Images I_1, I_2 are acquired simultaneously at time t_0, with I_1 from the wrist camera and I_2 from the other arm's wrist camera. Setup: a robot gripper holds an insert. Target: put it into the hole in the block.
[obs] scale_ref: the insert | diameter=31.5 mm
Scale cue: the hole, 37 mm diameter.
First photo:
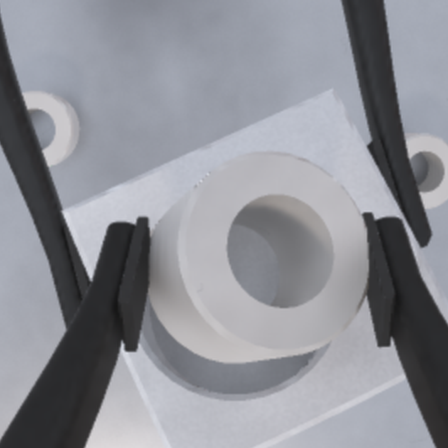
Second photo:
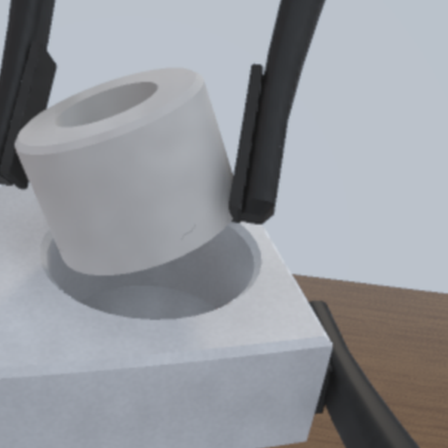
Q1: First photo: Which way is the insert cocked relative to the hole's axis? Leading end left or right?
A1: Left

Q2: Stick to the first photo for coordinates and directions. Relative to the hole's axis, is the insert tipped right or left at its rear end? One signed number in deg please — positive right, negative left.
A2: +21

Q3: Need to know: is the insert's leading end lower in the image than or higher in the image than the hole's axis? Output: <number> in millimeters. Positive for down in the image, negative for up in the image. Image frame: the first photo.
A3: -2.6
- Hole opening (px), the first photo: [235, 293]
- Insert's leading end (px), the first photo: [233, 272]
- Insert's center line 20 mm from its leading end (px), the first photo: [277, 252]
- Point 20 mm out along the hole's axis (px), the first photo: [231, 275]
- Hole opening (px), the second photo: [151, 249]
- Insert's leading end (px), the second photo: [149, 222]
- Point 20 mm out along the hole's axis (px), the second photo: [155, 146]
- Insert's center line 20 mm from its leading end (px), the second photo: [109, 113]
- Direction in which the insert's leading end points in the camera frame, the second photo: [0.32, 0.85, 0.42]
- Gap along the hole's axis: 7.1 mm
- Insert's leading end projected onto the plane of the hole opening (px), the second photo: [147, 257]
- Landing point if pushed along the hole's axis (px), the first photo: [234, 279]
